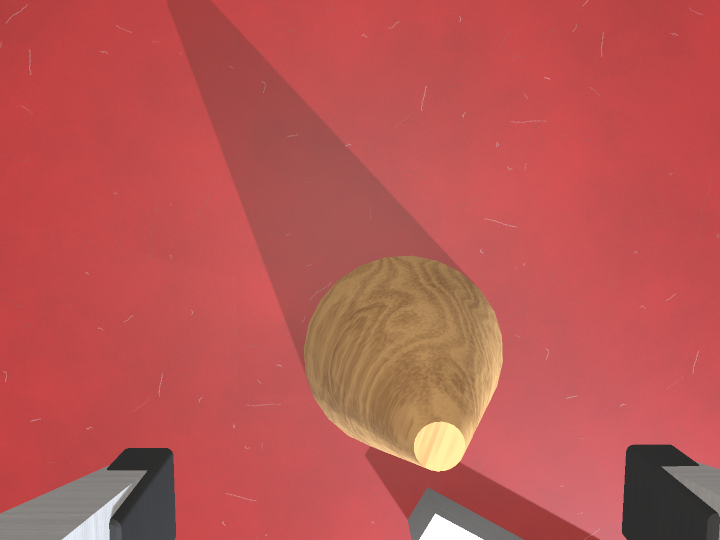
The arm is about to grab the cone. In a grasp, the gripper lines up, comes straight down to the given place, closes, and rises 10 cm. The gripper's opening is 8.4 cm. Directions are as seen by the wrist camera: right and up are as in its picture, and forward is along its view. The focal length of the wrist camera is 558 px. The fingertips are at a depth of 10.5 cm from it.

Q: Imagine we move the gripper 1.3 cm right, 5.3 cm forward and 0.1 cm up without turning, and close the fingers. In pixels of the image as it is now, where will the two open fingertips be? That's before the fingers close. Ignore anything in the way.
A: (282, 414) and (579, 413)

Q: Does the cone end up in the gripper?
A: Yes
